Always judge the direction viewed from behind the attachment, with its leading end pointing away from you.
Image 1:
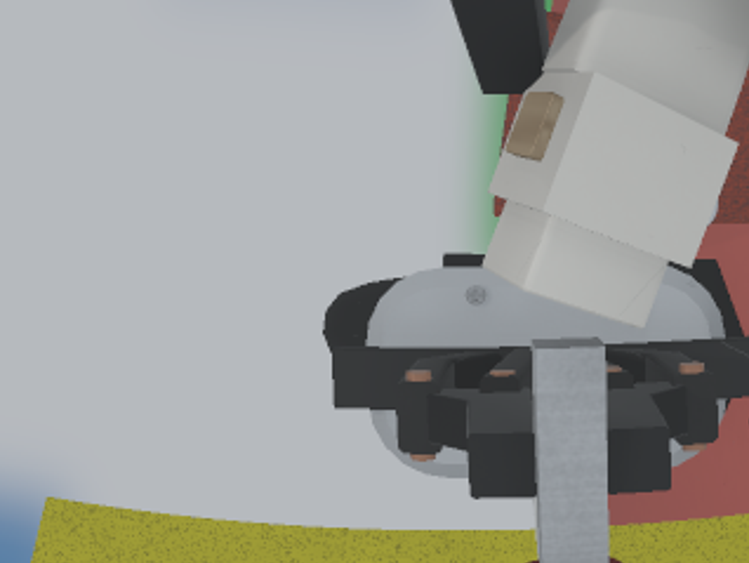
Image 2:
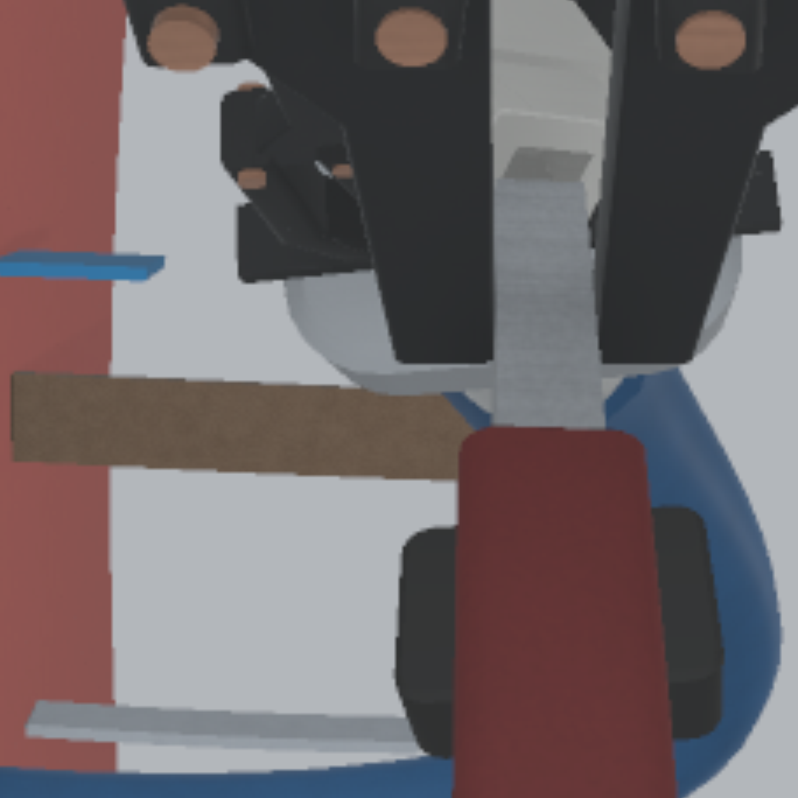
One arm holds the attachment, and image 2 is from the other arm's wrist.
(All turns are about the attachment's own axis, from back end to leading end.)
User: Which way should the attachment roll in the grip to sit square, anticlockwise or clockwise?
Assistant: Clockwise

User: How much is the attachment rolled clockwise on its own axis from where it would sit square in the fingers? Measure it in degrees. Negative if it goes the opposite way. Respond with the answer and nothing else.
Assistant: -31.7
